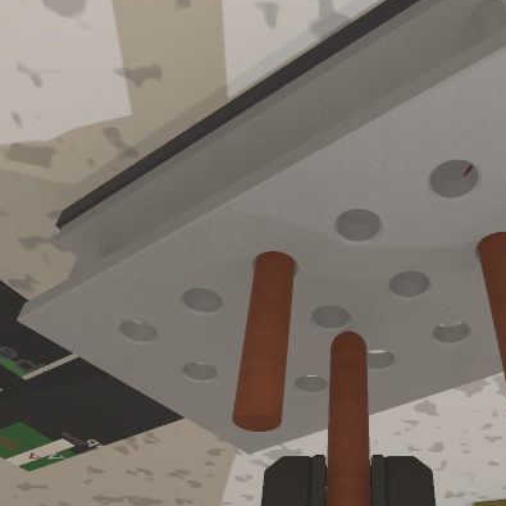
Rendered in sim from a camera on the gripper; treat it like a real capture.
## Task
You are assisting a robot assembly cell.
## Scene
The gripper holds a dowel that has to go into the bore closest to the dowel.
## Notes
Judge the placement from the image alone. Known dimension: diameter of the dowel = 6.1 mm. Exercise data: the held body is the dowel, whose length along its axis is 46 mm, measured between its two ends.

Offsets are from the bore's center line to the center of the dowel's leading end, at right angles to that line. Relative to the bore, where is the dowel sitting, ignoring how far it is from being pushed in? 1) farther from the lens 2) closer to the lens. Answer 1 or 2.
1
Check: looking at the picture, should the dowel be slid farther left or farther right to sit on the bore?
Farther left
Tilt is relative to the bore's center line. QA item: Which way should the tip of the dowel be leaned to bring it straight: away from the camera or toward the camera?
The tip should be leaned 4° toward the camera.
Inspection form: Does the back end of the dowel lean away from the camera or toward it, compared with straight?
The back end leans 4° toward the camera.
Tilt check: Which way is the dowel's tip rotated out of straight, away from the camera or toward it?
The tip is rotated 4° away from the camera.
